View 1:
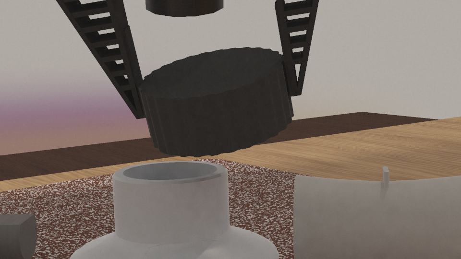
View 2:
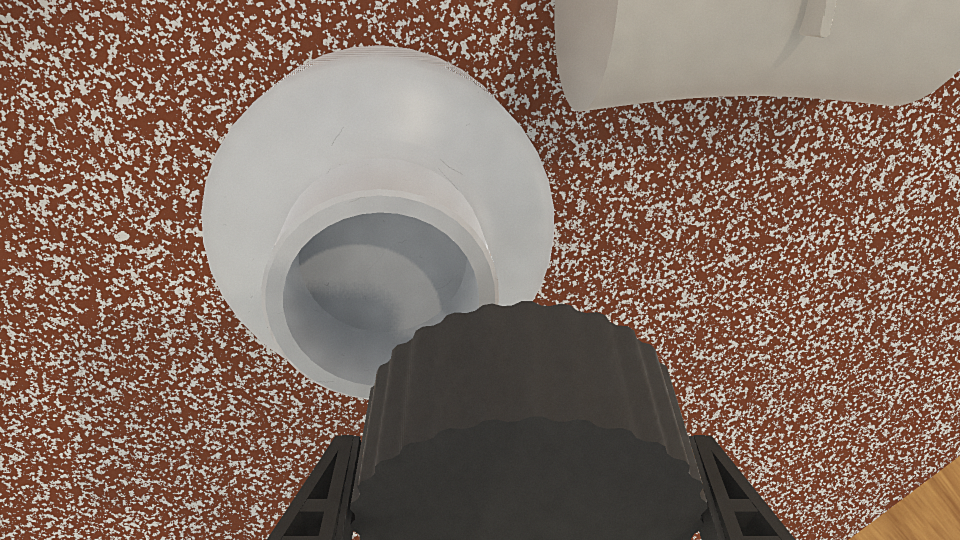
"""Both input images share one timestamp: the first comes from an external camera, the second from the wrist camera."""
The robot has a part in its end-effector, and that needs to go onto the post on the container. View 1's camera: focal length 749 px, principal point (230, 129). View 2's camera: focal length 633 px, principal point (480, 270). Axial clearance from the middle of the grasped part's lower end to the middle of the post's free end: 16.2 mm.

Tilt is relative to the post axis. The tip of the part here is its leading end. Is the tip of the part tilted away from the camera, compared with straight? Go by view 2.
No
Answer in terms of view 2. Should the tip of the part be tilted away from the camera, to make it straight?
Yes
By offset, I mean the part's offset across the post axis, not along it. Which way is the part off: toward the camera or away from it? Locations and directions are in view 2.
Away from the camera, 13.2 mm.
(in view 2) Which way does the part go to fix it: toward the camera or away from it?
Toward the camera, 13.2 mm.
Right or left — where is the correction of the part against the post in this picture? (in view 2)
Left
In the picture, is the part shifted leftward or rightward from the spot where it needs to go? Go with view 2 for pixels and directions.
It's shifted rightward.
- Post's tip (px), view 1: (170, 170)
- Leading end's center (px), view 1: (222, 125)
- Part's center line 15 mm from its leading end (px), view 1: (213, 80)
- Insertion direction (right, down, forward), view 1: [0.03, 0.99, 0.13]
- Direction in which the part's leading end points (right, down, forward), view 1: [0.19, 0.91, 0.36]
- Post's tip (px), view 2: (383, 304)
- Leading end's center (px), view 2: (520, 412)
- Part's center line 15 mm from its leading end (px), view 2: (525, 504)
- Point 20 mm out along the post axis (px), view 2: (381, 373)
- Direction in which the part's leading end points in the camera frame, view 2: [0.00, -0.63, 0.77]
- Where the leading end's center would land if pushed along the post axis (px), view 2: (502, 354)
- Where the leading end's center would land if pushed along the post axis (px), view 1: (224, 176)
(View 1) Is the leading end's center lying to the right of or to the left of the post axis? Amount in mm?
Right, 17.3 mm
